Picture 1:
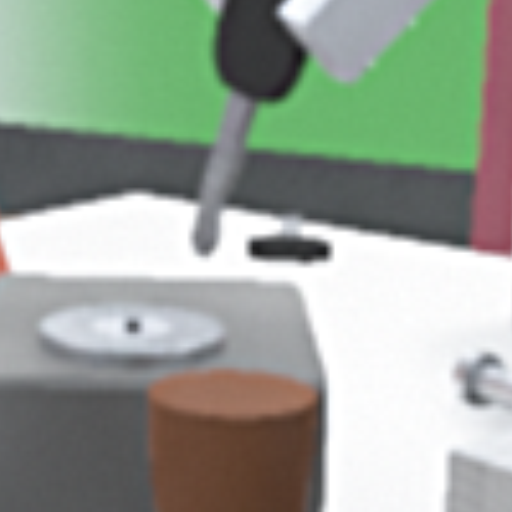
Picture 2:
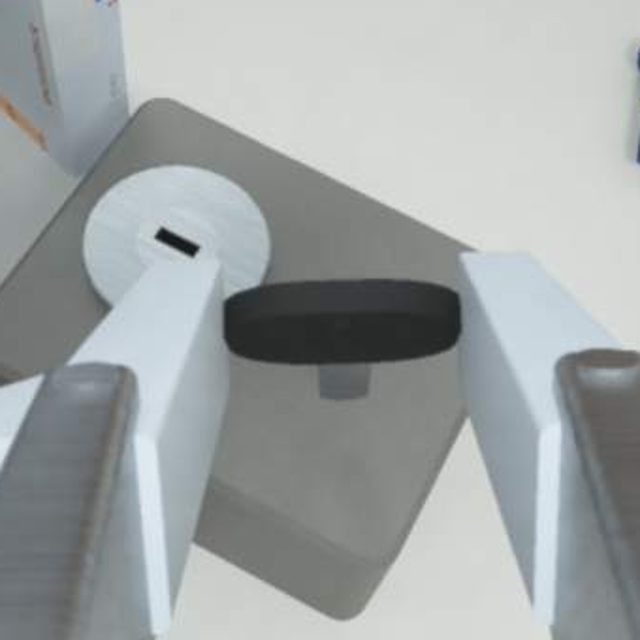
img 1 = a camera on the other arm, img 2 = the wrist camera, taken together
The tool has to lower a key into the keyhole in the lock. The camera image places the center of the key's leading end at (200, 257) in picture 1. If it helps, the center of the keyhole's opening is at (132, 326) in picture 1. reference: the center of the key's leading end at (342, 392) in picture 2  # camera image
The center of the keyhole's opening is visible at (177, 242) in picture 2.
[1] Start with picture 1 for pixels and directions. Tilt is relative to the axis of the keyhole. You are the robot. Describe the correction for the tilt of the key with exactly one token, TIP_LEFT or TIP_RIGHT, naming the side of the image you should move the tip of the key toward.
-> TIP_RIGHT
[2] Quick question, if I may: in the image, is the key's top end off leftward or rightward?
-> It is off 15° rightward.
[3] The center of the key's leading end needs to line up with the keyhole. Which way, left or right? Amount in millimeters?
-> left, 11.6 mm
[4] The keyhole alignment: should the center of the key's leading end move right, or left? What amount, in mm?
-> left, 11.6 mm
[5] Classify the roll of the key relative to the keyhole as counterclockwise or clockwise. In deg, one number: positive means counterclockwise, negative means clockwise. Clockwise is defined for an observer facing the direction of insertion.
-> 29
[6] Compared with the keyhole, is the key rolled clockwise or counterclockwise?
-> counterclockwise
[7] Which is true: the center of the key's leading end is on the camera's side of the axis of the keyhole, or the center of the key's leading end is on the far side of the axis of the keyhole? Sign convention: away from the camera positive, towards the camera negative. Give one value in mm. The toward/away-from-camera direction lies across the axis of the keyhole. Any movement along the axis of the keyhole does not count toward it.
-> 35.9
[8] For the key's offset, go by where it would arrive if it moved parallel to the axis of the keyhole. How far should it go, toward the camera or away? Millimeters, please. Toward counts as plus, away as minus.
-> +35.9 mm
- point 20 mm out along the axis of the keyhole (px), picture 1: (132, 205)
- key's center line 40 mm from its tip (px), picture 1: (261, 39)
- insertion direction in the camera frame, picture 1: [-0.05, 0.93, 0.38]
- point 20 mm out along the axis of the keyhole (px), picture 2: (174, 172)
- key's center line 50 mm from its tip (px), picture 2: (341, 310)
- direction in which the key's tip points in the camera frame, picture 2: [0.01, 0.23, 0.97]
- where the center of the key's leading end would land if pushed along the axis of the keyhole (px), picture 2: (339, 403)
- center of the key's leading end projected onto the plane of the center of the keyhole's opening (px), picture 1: (199, 279)
